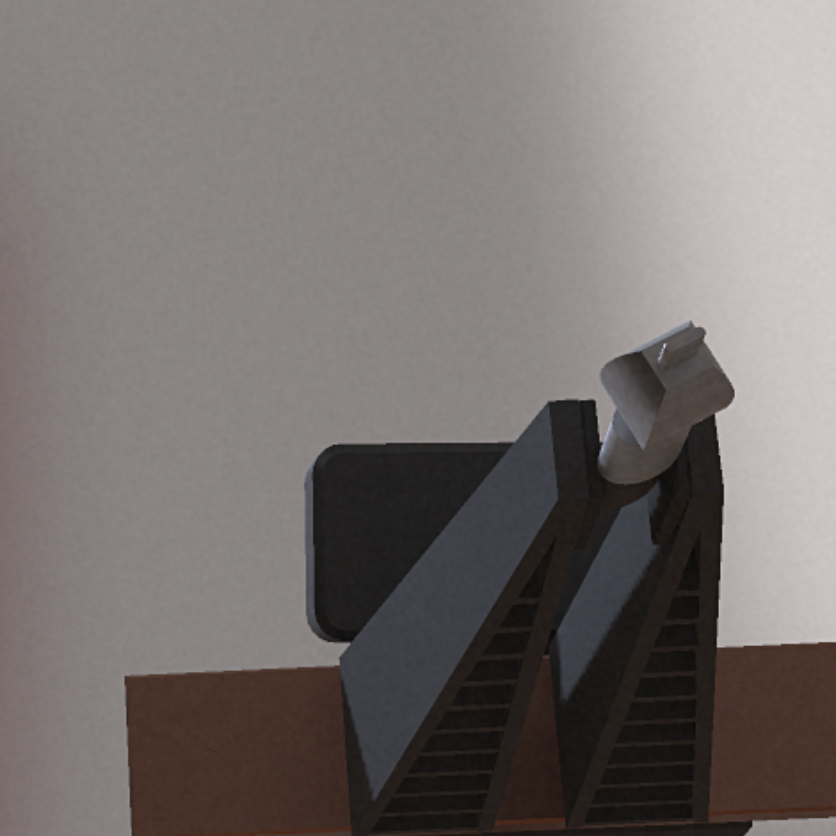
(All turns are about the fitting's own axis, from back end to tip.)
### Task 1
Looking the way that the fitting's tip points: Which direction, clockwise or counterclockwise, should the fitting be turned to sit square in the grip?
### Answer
counterclockwise
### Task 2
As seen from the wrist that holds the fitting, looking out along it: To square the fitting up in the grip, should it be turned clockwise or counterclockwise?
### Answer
counterclockwise
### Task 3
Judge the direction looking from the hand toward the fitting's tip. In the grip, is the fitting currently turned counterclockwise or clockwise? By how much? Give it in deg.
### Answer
clockwise, 24.8°
